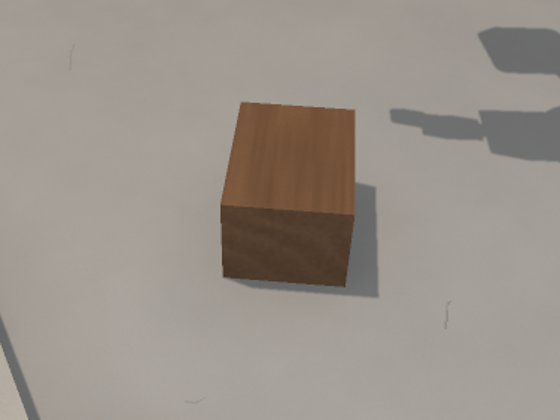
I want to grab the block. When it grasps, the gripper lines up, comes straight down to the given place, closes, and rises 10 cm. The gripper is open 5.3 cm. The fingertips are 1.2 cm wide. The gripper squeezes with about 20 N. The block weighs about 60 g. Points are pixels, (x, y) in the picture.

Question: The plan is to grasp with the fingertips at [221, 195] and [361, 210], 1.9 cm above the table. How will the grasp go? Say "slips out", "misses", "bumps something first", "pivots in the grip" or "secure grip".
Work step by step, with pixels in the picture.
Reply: Way in: clear.
The fingers overlap it by 1.9 cm from their tips.
Width at the pads: 4.5 cm
Once gripped, the pads press on it head-on.
Weight: about 60 g
Center of mass: [291, 191], 0.6 cm horizontally from the middle of where it's gripped
The pads can hold that.
Answer: secure grip
